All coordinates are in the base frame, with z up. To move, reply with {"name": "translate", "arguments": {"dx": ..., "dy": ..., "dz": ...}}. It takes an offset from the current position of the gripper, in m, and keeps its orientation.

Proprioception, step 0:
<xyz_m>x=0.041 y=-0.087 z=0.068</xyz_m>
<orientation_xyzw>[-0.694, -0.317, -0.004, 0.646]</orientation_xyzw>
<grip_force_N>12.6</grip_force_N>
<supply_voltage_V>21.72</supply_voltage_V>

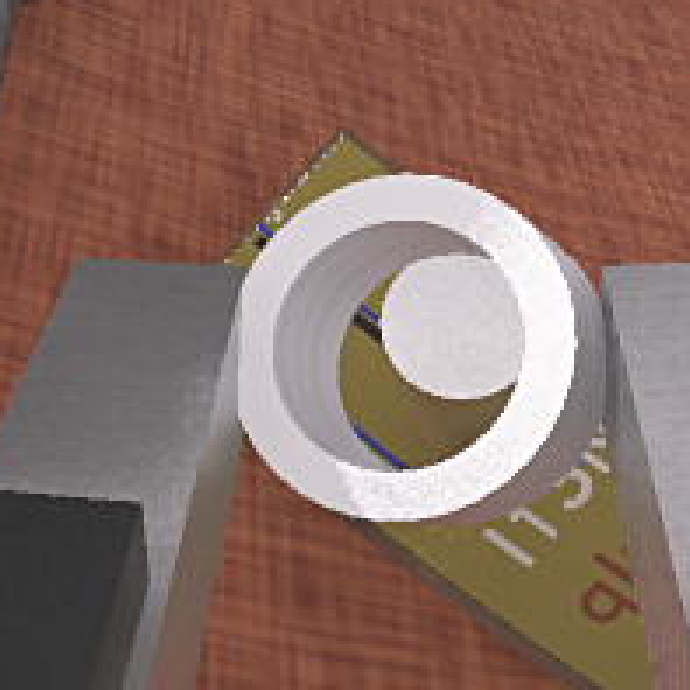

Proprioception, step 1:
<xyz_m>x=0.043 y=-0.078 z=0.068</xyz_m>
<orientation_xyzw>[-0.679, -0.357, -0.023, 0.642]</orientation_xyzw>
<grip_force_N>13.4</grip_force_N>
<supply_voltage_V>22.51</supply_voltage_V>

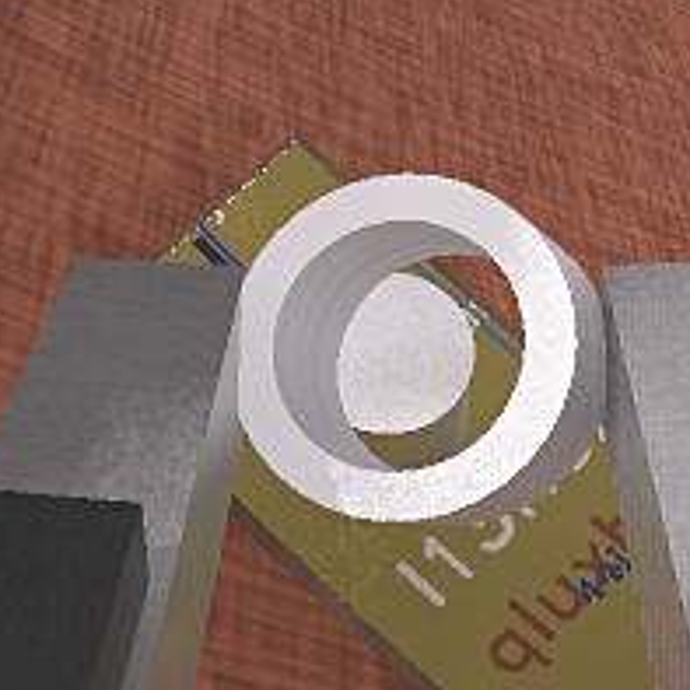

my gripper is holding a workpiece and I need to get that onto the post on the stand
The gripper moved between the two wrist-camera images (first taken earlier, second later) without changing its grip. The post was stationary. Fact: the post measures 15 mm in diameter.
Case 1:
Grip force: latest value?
13.4 N

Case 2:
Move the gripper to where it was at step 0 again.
{"name": "translate", "arguments": {"dx": -0.002, "dy": -0.009, "dz": 0.000}}

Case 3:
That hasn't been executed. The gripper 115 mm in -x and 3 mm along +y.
{"name": "translate", "arguments": {"dx": -0.115, "dy": 0.003, "dz": 0.000}}
